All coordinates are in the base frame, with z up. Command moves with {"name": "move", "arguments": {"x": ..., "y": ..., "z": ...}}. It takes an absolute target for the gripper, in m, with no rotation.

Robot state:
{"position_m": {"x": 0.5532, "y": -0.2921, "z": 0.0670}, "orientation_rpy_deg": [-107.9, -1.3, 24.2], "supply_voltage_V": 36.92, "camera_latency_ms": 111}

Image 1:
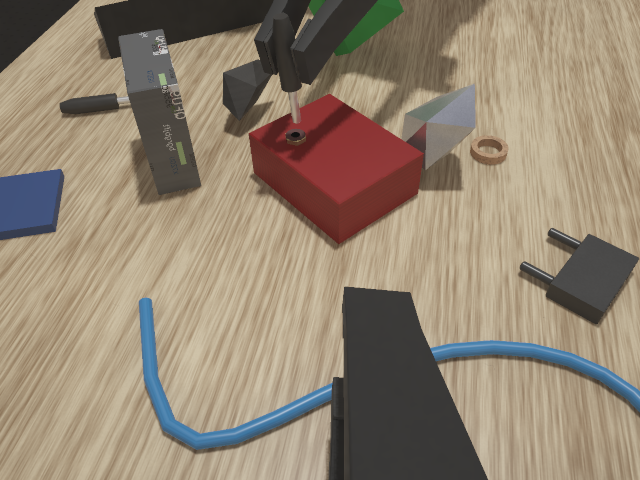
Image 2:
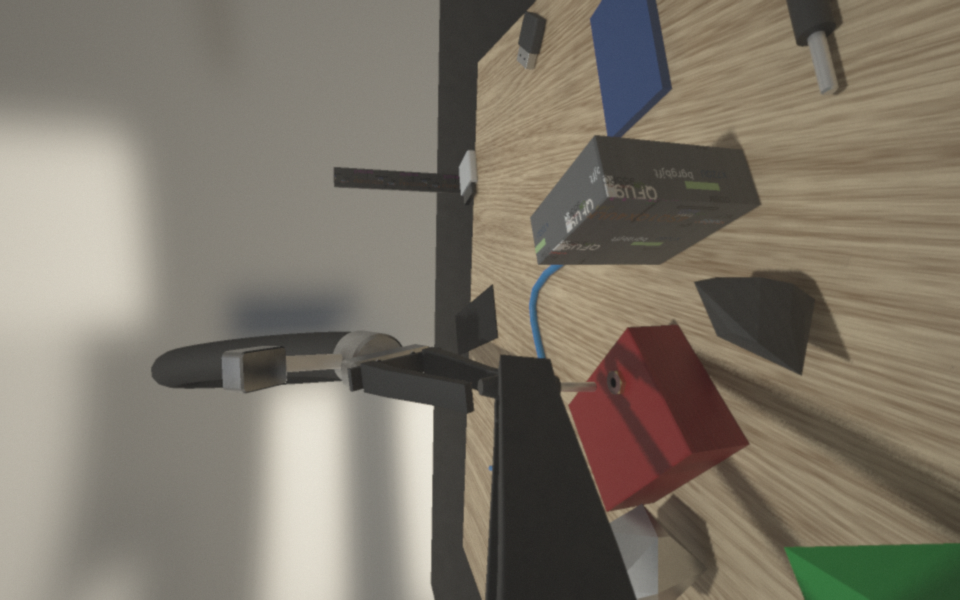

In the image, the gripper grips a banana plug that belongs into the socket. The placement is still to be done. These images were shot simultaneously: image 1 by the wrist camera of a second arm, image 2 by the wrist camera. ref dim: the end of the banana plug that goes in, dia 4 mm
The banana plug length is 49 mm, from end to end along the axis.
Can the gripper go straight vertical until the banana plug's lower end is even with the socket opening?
{"name": "move", "arguments": {"x": 0.5532, "y": -0.2921, "z": 0.0590}}

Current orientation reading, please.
[-107.9, -1.3, 24.2]
